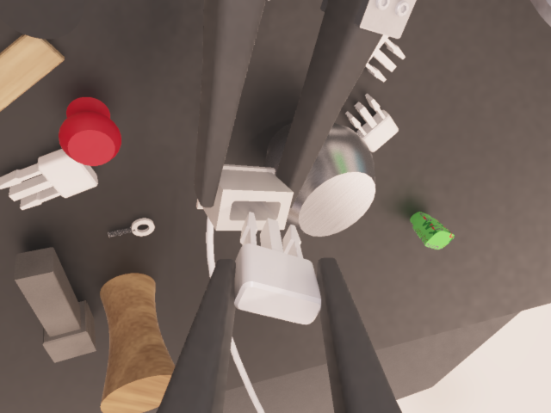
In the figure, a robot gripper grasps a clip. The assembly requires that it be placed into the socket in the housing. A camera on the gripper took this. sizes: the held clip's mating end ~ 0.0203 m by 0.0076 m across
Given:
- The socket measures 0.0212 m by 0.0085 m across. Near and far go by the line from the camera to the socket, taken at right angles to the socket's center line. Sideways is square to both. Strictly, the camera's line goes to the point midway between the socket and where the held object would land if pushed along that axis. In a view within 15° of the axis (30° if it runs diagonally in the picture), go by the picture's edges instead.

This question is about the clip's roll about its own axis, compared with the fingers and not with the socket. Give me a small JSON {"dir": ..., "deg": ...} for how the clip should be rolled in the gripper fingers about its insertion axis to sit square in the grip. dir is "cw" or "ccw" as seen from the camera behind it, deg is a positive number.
{"dir": "ccw", "deg": 23}
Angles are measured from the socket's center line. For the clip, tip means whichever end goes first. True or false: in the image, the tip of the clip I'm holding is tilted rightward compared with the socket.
True
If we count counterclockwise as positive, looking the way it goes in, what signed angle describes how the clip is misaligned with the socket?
-9°
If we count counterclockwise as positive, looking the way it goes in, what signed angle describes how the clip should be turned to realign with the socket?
9°
